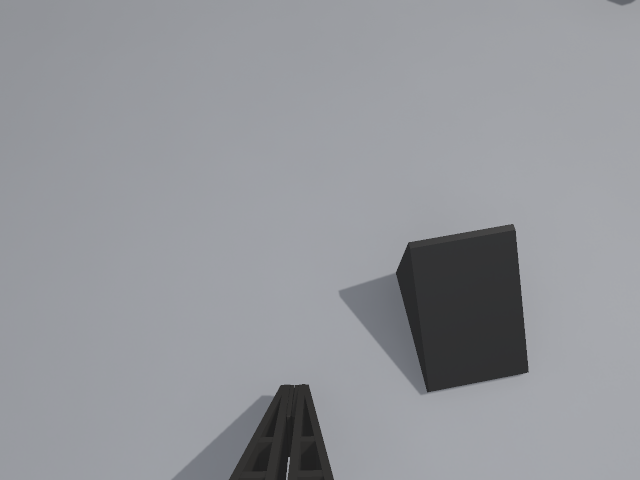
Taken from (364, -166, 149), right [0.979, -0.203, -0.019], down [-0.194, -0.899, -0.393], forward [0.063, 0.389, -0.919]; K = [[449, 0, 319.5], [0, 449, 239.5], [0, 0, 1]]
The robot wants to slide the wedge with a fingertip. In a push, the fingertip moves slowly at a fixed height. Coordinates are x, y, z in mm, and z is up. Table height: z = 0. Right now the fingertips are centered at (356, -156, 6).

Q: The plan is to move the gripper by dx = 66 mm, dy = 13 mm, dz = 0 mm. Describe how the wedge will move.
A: It slides, and turns counterclockwise by about 45° (seen from above).

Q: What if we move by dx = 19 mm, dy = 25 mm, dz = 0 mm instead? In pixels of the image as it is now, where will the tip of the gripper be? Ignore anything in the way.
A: (337, 312)
